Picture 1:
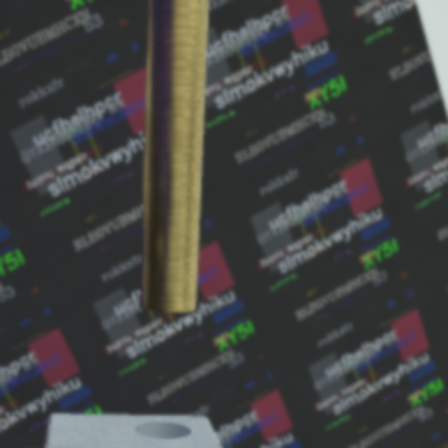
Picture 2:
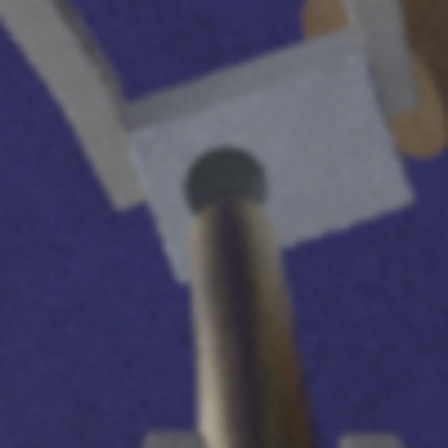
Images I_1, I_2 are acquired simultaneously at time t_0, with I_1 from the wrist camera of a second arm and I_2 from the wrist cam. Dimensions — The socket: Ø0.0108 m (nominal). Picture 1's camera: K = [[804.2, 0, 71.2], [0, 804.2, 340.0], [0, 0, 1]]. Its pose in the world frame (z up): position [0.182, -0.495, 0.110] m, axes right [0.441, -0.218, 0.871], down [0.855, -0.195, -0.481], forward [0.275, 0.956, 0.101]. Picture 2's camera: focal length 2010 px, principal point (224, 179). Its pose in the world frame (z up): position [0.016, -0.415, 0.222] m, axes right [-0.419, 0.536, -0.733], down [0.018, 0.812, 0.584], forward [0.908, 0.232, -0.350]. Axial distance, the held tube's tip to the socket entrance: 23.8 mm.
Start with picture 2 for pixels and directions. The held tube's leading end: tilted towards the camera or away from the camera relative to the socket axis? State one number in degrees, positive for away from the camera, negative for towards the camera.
0
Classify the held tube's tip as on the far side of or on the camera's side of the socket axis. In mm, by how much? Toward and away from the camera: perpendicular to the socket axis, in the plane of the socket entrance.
0 mm
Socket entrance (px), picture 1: (163, 430)
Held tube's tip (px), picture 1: (167, 307)
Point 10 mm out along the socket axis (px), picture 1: (164, 379)
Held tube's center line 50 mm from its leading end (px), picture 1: (177, 23)
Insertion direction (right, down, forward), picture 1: [-0.01, 0.98, 0.20]
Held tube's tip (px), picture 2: (233, 240)
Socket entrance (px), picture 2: (226, 187)
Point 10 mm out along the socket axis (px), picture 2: (229, 208)
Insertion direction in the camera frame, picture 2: [-0.03, -0.25, 0.97]
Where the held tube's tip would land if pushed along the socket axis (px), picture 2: (226, 187)
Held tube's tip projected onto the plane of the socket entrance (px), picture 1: (163, 430)
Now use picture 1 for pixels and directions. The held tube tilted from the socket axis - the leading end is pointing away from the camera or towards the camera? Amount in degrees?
0 degrees
